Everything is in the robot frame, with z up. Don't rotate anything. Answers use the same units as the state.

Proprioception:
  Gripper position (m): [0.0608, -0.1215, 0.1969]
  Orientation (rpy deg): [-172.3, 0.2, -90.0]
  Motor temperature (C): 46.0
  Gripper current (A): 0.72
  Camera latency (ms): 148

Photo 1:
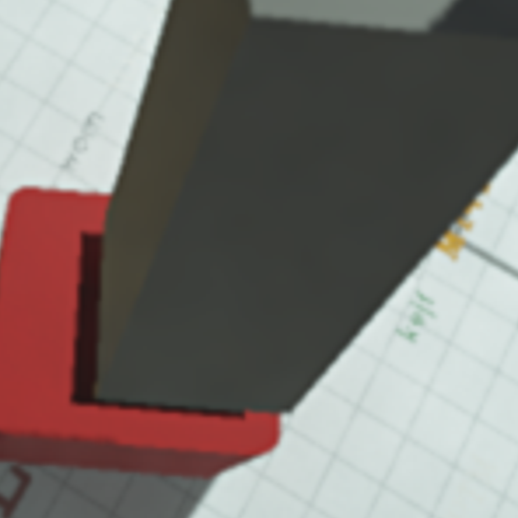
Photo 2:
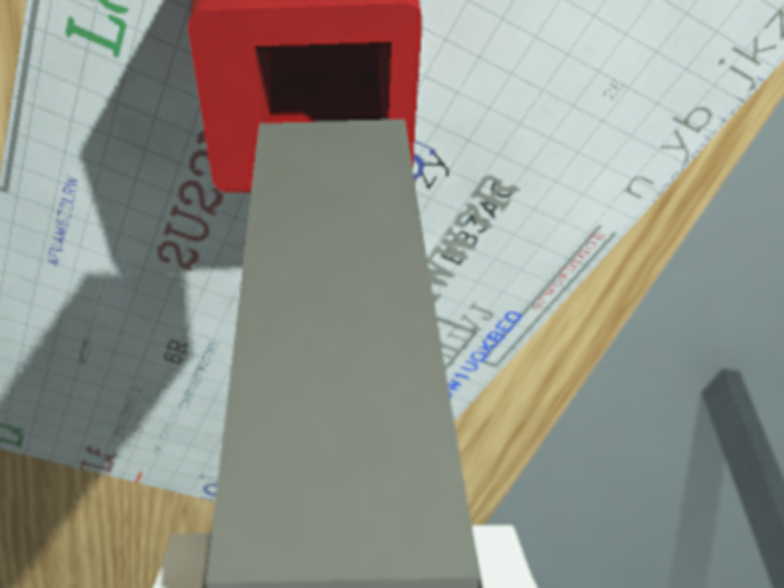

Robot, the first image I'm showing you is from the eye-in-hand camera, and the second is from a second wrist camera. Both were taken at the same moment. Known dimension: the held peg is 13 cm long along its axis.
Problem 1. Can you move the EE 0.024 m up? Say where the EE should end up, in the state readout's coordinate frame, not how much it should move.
[0.0608, -0.1215, 0.2209]
